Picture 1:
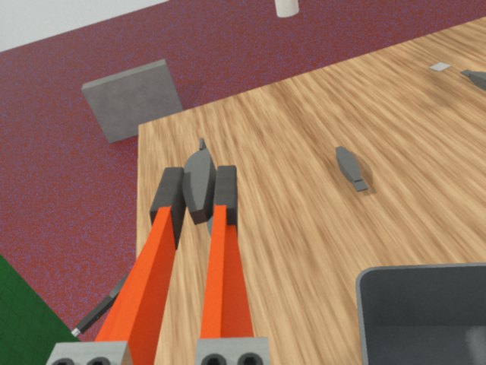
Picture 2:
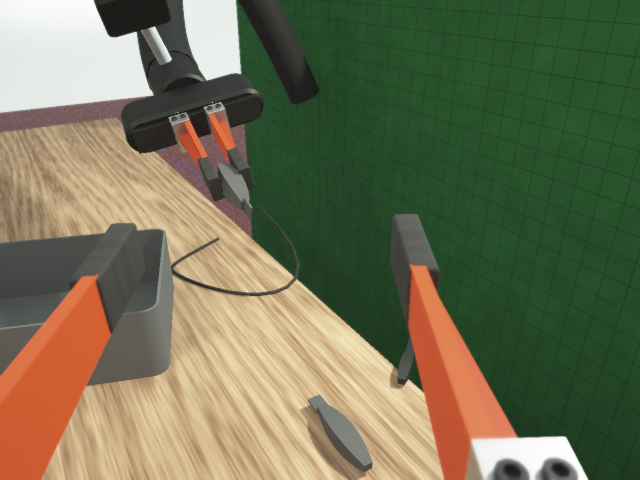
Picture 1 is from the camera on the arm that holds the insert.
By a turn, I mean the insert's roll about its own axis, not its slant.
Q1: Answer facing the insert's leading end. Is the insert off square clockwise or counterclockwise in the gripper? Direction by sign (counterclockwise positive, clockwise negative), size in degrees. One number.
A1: -15.2
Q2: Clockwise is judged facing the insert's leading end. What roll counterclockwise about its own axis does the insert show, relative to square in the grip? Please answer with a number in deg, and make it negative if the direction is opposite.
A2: -15.2
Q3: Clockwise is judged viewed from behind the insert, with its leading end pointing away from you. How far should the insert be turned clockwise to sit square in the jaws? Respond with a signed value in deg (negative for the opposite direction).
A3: 15.2
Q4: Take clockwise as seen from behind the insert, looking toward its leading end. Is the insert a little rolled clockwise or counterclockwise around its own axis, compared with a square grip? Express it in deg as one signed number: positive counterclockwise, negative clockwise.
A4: 15.2
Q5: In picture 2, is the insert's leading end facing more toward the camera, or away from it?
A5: toward
